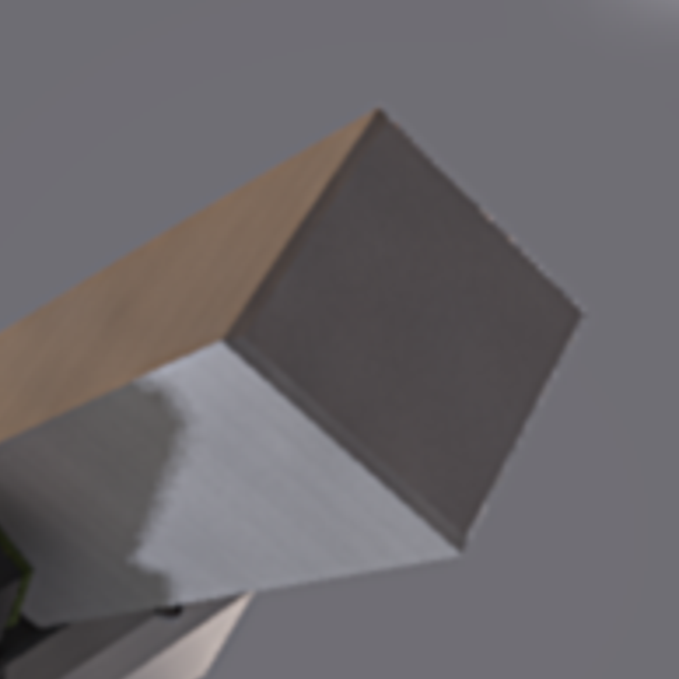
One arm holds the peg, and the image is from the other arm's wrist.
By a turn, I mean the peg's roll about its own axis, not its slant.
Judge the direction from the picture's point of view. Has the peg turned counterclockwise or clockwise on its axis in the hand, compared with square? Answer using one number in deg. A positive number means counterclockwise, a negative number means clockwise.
24
